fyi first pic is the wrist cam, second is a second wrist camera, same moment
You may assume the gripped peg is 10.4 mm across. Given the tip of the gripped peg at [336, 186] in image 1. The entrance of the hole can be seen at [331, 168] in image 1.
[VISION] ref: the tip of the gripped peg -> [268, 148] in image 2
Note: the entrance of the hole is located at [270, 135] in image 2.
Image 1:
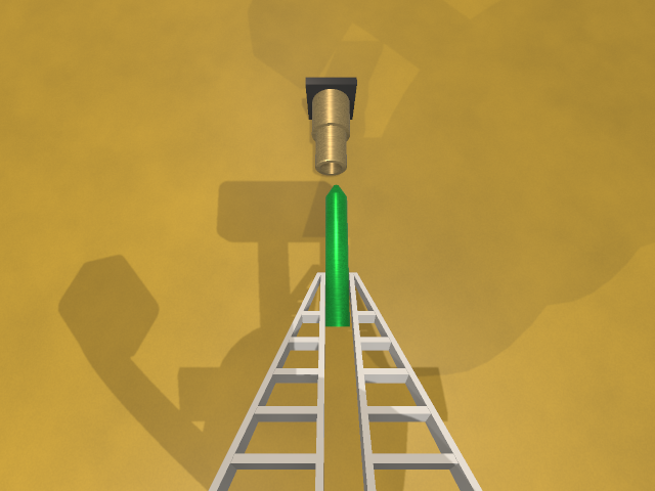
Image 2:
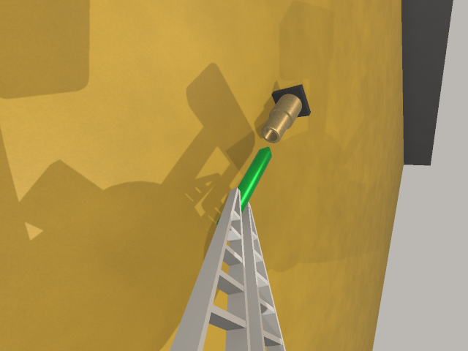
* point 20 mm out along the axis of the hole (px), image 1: [331, 205]
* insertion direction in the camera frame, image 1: [0.00, -0.97, 0.23]
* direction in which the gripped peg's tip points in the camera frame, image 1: [0.00, -0.96, 0.29]
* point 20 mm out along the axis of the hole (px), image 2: [258, 154]
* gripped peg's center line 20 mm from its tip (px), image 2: [257, 168]
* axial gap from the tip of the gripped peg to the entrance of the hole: 11.3 mm
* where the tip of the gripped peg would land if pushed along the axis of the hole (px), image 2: [274, 137]
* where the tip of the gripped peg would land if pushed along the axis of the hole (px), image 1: [336, 165]
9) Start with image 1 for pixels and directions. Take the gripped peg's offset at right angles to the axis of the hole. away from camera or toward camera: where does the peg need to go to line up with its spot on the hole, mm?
away from camera, 3.0 mm
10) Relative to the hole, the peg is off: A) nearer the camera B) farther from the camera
A
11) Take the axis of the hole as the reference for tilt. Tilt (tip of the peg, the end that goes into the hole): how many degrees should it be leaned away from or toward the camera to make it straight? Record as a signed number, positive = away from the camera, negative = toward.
-4°
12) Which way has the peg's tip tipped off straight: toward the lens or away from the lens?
Away from the lens, by 4°.
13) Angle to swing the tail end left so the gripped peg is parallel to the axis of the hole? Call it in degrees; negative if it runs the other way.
0
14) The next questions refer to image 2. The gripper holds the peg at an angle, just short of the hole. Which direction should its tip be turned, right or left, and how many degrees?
Right, 2 degrees
